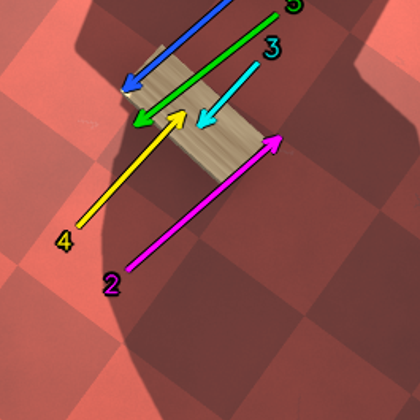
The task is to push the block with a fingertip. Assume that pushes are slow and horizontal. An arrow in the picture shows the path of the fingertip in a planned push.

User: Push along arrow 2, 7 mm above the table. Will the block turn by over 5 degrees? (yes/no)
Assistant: yes
